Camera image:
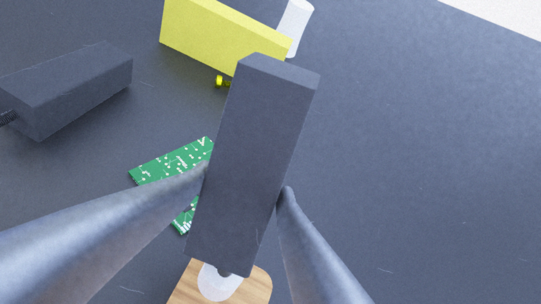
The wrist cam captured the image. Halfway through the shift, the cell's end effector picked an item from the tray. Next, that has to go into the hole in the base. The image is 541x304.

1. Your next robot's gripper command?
Swing the item's top 3 degrees to the right and 17 degrees toward the bottom of the picture, pivoting on its lower end. Shift the item 3 mm to the right and 1 mm toward the bottom of the picture. Then guide it straight in.

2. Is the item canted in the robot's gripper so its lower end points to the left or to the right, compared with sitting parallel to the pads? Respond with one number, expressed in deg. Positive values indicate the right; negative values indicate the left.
0
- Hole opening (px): (225, 268)
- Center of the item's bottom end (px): (219, 264)
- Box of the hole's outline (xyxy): [217, 261, 232, 276]
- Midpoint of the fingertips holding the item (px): (244, 184)
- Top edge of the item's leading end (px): (219, 259)
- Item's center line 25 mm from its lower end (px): (232, 223)
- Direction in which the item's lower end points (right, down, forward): [-0.30, 0.84, 0.45]
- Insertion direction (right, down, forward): [-0.36, 0.65, 0.67]
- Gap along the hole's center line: 2 mm
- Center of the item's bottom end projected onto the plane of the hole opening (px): (218, 266)
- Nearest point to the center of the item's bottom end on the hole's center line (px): (226, 267)
